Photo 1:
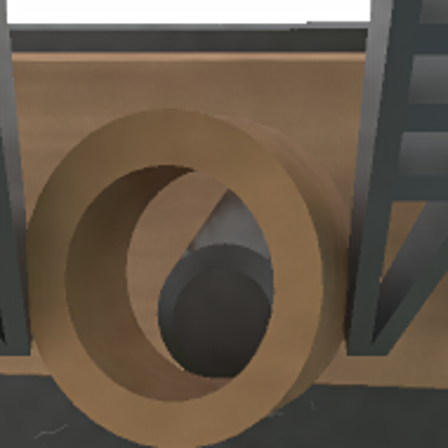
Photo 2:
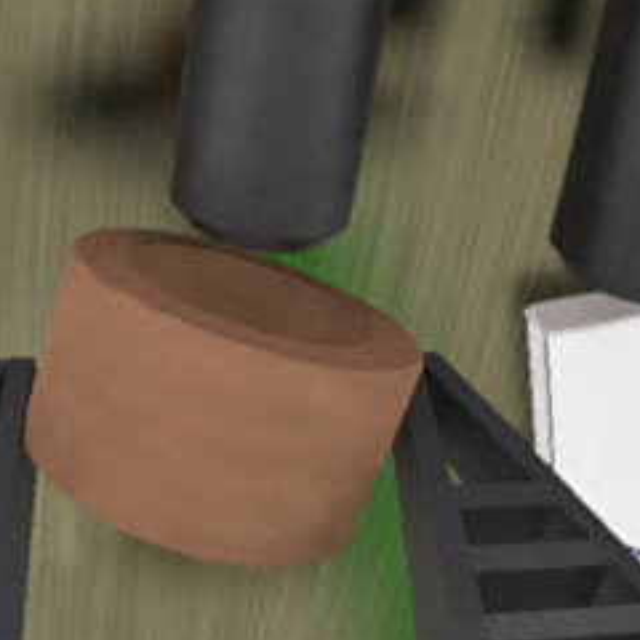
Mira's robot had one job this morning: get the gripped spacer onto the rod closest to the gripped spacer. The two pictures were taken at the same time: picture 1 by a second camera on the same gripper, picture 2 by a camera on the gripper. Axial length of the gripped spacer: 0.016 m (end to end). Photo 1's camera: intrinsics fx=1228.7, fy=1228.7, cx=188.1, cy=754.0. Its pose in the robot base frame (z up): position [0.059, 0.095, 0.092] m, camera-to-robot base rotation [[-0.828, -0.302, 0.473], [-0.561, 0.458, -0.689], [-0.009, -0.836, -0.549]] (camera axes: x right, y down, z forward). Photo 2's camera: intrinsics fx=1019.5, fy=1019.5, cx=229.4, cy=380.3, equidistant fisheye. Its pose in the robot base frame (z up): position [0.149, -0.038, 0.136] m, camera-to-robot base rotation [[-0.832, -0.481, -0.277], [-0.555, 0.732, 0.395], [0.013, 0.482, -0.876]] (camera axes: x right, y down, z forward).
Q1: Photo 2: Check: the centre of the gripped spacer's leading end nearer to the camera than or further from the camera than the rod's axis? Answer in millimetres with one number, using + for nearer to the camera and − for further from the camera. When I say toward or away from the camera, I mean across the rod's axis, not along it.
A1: 5

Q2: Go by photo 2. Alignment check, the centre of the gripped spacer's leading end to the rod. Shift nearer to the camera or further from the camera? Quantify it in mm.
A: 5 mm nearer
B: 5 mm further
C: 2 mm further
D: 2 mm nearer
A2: B

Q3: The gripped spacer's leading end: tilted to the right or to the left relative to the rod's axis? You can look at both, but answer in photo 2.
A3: Right

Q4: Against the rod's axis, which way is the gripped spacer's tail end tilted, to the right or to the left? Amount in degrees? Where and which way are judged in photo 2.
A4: 10° left

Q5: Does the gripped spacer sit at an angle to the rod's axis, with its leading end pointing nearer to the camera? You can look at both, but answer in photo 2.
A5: No

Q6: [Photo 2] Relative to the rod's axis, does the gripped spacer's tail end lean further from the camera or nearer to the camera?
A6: Nearer
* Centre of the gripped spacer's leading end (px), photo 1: (218, 276)
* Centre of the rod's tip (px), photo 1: (222, 321)
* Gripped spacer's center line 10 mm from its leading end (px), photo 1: (186, 283)
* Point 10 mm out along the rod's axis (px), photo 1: (211, 347)
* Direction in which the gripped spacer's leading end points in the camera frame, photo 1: [0.32, -0.40, 0.86]
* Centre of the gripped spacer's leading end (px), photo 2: (252, 291)
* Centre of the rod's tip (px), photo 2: (256, 228)
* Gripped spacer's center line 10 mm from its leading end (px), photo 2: (212, 407)
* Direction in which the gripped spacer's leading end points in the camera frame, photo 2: [0.31, -0.89, -0.33]
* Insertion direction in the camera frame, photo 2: [0.13, -0.87, -0.48]
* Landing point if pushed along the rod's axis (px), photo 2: (258, 251)
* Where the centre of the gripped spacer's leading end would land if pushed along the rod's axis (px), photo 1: (222, 269)

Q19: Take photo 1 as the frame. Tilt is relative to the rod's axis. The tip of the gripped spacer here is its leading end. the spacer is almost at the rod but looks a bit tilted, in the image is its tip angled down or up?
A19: its tip is angled down.

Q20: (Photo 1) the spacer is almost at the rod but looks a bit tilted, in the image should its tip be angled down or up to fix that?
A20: its tip should be angled up.
